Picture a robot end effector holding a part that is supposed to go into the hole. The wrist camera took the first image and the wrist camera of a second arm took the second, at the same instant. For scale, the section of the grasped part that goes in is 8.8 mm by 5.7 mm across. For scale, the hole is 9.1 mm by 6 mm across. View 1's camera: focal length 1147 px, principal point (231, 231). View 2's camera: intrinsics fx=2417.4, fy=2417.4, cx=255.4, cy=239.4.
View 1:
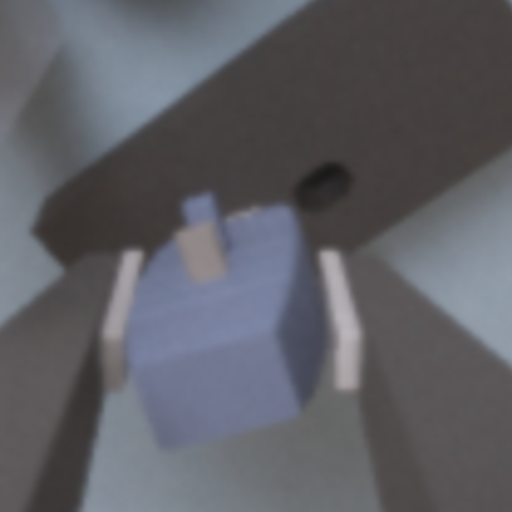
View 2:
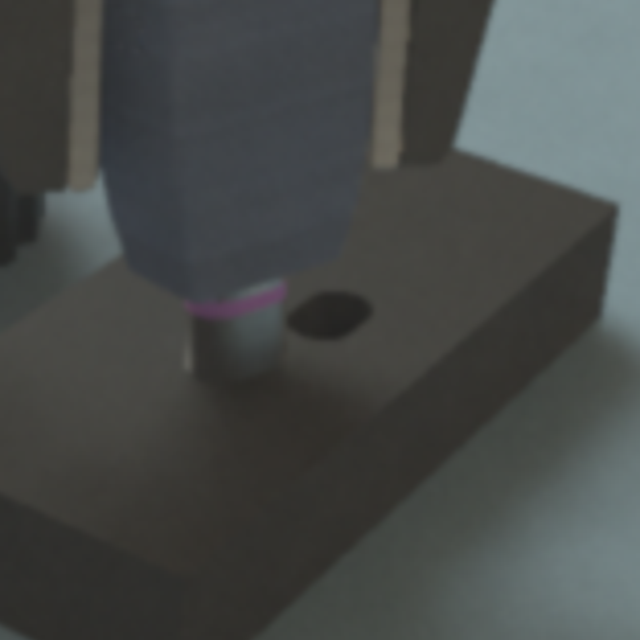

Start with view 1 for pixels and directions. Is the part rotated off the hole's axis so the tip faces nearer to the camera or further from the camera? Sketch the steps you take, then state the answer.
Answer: If it were straight, the part would be seen about 25° from end-on
It's seen about 18° from end-on
Its tail end leans 25 - 18 = 7° nearer to the camera, so its tip points further from the camera
Answer: further
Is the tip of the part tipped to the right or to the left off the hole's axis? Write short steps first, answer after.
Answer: Tip at (246, 230)
50 mm back along its center line: (218, 376)
If it were straight, that would be at (237, 432)
The difference has a component of 16.0 px to the left
At about 9.57 px/mm, that's 16.0 / 9.57 = 1.7 mm
Its tail end leans asin(1.7 / 50) = 2° that way, so its tip points to the right
Answer: right
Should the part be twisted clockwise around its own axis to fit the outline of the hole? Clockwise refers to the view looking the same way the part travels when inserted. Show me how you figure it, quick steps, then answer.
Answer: Across its tip, its midline runs from (219, 238) to (273, 223)
Matched to the hole, that would run from (224, 246) to (269, 214)
So it's rolled about 20° clockwise
Answer: no
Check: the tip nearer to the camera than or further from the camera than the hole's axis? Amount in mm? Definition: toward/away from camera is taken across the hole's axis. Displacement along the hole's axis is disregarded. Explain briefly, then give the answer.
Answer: View 1: tip at (246, 230), hole at (323, 187)
View 2: tip at (236, 365), hole at (330, 315)
Let g be the gap along the axis, d the offset away from view 1's camera, and s the offset to the right in view 1
s ≈ -11.1 mm
In view 1 it looks 5.0 mm out along the axis: 0.39 g + 0.92 d + 0.08 s = 5.0
In view 2 it looks -4.9 mm out along the axis: 0.86 g - 0.46 d + 0.22 s = -4.9
Solving: g = 0.5 mm, d = 6.2 mm
Answer: further, 6.2 mm
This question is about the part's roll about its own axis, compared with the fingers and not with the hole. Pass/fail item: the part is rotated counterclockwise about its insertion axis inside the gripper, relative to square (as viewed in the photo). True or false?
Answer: True
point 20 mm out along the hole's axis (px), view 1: (329, 249)
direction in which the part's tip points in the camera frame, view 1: [0.07, -0.30, 0.95]
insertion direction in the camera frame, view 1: [0.03, -0.42, 0.90]
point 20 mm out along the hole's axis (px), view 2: (350, 108)
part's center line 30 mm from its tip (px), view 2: (230, 19)
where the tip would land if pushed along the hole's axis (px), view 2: (236, 371)
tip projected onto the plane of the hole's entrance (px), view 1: (246, 229)
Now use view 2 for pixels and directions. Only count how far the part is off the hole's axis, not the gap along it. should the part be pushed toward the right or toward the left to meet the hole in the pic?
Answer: toward the right
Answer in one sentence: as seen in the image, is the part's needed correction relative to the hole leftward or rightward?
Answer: Its needed correction is rightward.
